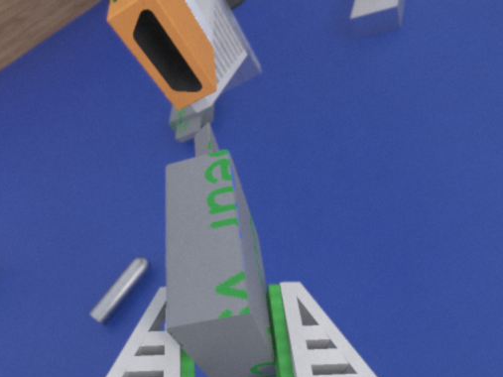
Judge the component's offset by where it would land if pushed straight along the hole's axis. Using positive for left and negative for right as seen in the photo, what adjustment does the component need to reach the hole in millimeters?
+9.0 mm
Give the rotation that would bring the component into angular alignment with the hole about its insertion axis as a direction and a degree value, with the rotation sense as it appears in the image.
anticlockwise 13 deg
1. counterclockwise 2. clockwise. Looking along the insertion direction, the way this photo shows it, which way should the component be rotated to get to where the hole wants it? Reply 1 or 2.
1
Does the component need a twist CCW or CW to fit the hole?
It needs a 13° twist CCW.
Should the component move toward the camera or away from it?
toward
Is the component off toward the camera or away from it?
away
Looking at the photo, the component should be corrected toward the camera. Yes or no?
Yes
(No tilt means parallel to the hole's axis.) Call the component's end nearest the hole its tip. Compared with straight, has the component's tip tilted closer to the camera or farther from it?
Farther from the camera.
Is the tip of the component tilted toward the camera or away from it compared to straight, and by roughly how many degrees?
Away from the camera, 2°
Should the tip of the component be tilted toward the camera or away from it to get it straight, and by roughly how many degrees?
Toward the camera, 2°
